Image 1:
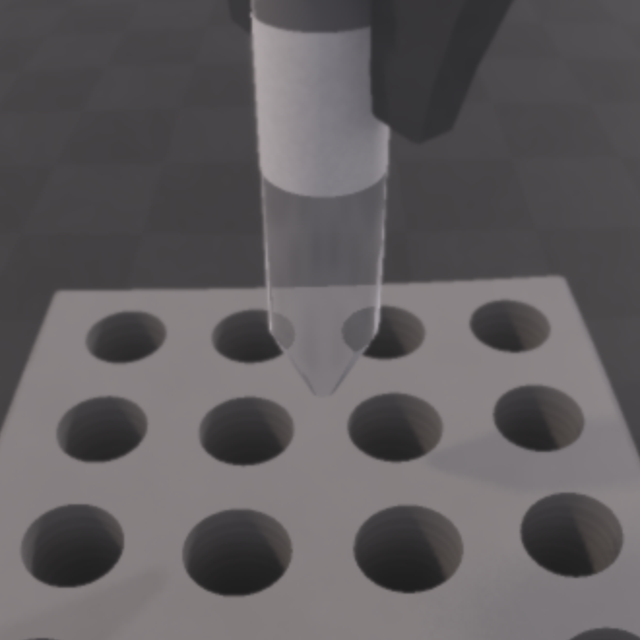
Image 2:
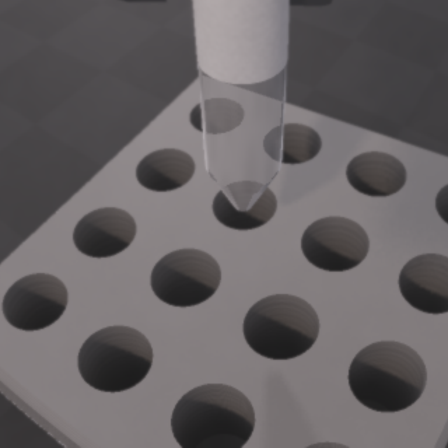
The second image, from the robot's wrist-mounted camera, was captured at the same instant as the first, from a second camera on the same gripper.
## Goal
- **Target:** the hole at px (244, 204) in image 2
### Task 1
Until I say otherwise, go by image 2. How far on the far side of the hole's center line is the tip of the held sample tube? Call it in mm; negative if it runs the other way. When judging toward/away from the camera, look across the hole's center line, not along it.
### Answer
-13
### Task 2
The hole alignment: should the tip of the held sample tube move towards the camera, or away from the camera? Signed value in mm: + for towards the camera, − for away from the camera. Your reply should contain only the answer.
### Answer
-13
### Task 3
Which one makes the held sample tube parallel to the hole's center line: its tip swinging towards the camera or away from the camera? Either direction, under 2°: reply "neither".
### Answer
neither
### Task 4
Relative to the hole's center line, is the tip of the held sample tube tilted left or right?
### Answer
left
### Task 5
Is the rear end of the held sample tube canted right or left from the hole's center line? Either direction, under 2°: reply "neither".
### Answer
right
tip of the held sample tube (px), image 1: (323, 388)
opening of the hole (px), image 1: (395, 426)
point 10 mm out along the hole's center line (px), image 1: (399, 378)
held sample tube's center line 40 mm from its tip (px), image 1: (323, 113)
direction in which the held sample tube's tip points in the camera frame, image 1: [0.06, 0.85, 0.52]
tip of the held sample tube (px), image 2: (243, 204)
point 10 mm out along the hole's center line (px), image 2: (242, 173)
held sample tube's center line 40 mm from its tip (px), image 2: (241, 23)
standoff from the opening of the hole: 16 mm
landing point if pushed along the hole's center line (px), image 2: (246, 252)
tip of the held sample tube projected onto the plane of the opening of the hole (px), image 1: (323, 465)
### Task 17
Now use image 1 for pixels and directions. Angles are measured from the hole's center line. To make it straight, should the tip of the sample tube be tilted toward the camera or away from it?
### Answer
The tip should be tilted 3° toward the camera.
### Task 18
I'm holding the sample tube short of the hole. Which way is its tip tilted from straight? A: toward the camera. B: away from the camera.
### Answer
B
